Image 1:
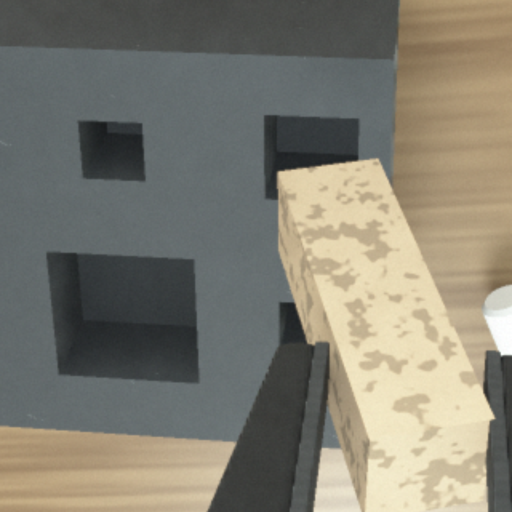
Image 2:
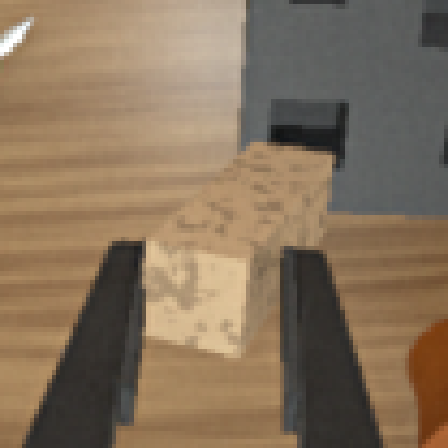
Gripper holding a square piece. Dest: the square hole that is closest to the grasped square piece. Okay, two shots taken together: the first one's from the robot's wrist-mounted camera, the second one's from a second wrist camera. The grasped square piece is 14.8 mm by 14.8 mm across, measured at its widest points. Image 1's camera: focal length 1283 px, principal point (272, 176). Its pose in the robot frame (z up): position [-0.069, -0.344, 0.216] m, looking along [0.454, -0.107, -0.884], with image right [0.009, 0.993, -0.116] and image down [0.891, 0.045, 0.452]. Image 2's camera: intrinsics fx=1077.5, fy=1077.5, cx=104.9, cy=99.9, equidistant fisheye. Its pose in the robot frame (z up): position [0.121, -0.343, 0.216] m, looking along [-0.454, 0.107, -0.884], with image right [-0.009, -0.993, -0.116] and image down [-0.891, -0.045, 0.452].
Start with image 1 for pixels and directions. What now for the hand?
Swing the square piece's rear end 20° left and 8° towards the camera, pivoting on its tip. Move the square piece 3.7 mm left and 1.9 mm away from the camera. Then guide it straight in.
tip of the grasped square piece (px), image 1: (327, 204)
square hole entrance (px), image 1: (310, 159)
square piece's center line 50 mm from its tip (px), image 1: (428, 471)
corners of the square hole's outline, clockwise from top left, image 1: (263, 114), (359, 118), (357, 203), (264, 199)
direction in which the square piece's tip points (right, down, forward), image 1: [-0.20, -0.60, 0.77]
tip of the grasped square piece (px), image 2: (289, 187)
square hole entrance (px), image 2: (307, 135)
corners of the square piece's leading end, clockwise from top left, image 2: (253, 141), (333, 154), (324, 232), (247, 217)
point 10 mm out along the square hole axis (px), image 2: (310, 161)
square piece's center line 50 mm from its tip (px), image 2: (193, 299)
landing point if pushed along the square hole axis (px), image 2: (286, 140)
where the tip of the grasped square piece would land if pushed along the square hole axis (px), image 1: (335, 153)

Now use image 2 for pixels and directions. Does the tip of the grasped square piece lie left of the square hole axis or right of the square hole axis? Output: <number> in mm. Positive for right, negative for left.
-4.1

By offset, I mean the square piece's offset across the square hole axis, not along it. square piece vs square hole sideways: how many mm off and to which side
4.1 mm, left
